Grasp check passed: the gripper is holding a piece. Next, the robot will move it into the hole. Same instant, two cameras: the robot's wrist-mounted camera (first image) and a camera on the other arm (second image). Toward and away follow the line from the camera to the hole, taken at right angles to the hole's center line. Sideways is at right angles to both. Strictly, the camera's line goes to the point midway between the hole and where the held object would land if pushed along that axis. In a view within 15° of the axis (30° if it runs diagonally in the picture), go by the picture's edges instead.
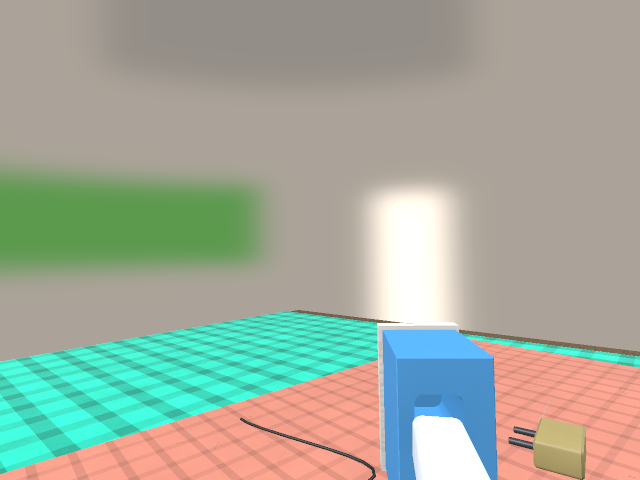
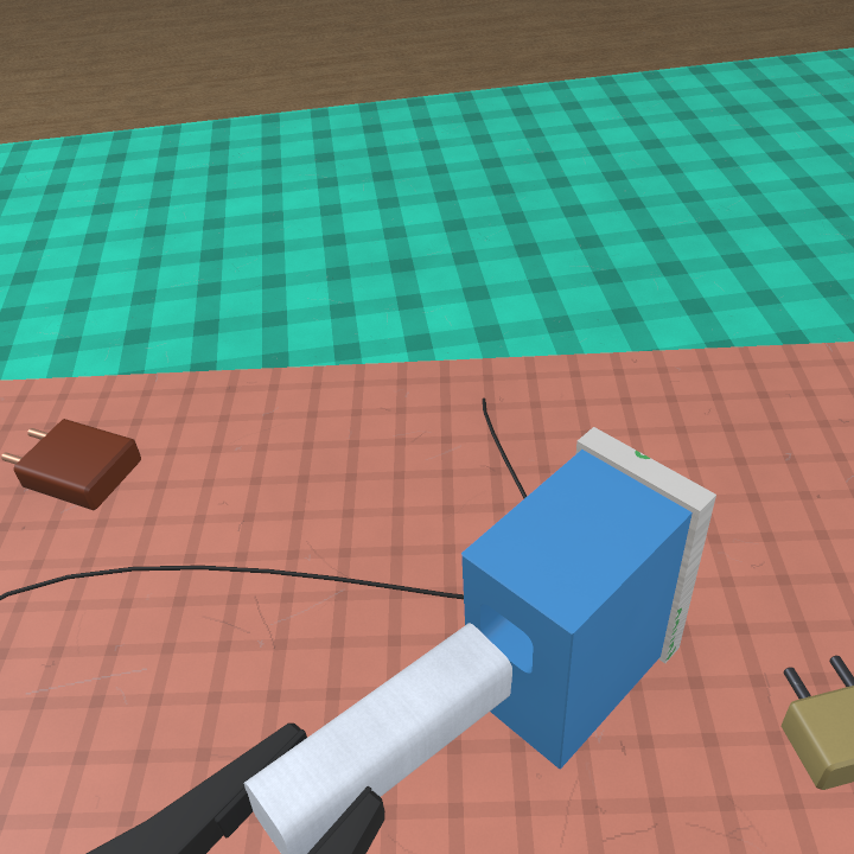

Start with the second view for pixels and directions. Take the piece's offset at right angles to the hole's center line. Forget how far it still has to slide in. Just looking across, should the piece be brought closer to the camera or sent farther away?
closer

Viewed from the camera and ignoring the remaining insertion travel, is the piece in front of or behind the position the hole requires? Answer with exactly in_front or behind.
behind
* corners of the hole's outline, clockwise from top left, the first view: (414, 394), (463, 394), (465, 444), (415, 443)
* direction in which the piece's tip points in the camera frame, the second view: [0.77, -0.43, 0.47]
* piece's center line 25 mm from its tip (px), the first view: (446, 471)
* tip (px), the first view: (438, 442)
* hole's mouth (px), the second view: (505, 638)
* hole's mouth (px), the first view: (439, 419)
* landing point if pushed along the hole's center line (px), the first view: (434, 435)
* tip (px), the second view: (488, 659)
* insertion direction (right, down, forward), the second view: [0.70, -0.52, 0.49]
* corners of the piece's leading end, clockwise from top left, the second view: (466, 618), (513, 663), (509, 701), (465, 656)

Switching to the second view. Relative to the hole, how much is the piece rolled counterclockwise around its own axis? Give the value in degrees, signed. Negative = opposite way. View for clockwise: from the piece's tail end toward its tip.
-1
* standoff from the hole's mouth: 6.3 mm
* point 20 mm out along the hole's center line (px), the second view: (464, 678)
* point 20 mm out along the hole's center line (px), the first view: (451, 440)

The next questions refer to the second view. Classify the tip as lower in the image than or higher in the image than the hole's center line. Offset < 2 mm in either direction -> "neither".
neither
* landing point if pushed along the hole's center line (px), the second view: (500, 647)

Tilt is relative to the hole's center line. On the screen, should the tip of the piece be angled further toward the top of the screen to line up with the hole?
Yes
